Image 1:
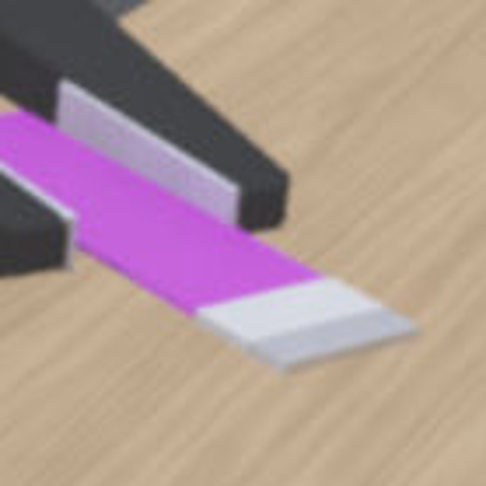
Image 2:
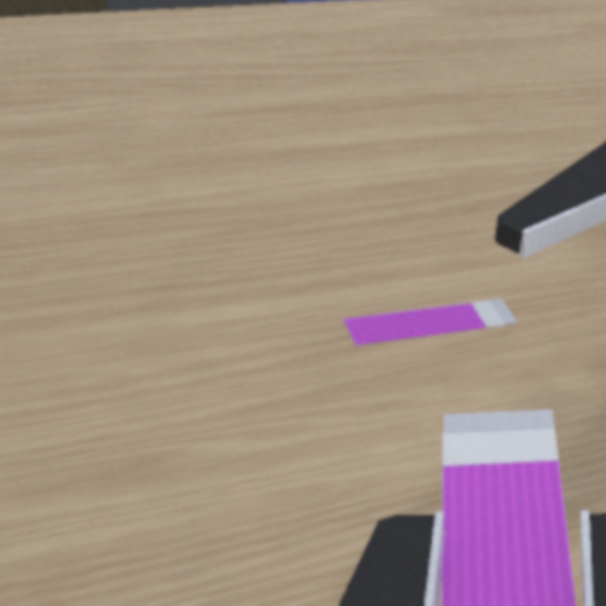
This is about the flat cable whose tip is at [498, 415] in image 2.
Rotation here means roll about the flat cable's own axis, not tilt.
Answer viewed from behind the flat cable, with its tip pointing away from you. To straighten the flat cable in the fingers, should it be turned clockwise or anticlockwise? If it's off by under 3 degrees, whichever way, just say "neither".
neither
